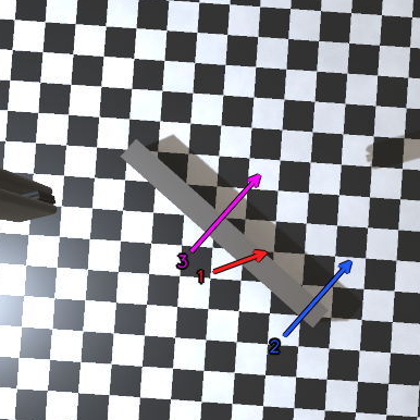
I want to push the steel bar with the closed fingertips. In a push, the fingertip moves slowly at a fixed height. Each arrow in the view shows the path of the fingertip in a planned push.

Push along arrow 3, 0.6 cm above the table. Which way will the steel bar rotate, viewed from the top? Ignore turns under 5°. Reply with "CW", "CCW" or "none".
CW
